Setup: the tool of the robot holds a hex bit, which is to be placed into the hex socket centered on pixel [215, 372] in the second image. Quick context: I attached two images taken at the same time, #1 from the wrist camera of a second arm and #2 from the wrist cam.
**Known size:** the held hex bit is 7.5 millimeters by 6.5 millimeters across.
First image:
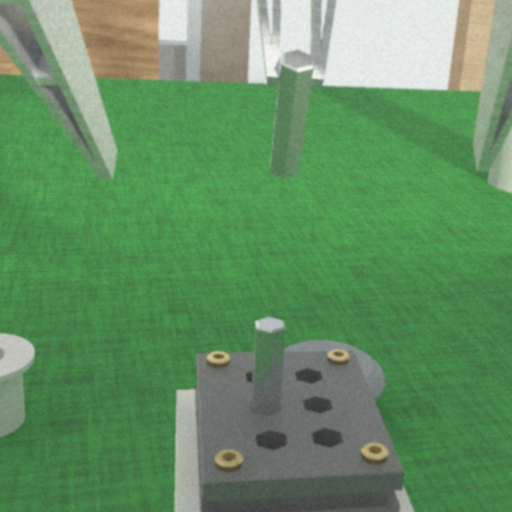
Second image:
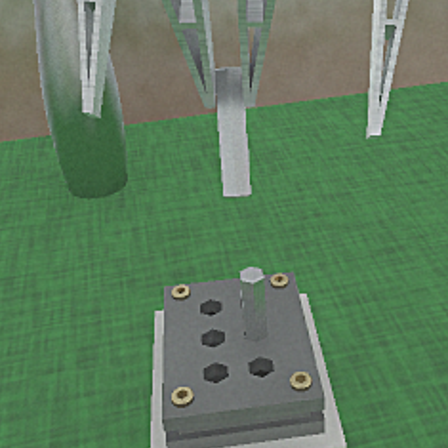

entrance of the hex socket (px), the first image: (309, 375)
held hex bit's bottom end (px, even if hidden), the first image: (284, 169)
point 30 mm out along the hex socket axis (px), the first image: (317, 268)
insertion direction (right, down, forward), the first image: [-0.09, 0.93, 0.34]
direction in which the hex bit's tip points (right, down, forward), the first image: [-0.15, 0.66, 0.74]
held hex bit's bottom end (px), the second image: (237, 197)
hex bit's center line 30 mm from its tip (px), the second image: (228, 72)
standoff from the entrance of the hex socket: 55.0 mm
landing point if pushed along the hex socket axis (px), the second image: (251, 365)
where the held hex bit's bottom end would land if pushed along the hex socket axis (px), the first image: (270, 379)
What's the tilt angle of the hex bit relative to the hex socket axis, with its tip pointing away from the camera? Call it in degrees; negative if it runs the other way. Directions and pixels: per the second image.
-28
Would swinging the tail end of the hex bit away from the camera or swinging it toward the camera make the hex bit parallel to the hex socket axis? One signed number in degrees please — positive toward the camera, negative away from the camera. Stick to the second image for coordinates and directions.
28
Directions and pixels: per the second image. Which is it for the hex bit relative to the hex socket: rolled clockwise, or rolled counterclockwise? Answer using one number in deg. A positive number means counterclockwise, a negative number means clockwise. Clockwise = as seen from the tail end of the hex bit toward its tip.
-6
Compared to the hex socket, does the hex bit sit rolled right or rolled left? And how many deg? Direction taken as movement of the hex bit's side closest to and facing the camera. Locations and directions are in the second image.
left, 6°
